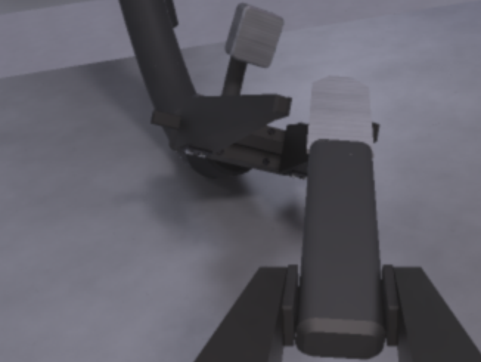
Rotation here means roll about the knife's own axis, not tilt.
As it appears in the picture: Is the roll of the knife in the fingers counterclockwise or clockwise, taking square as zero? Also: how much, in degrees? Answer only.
clockwise, 5 degrees
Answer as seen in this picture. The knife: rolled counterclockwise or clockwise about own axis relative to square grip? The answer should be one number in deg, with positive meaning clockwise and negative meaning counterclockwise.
5
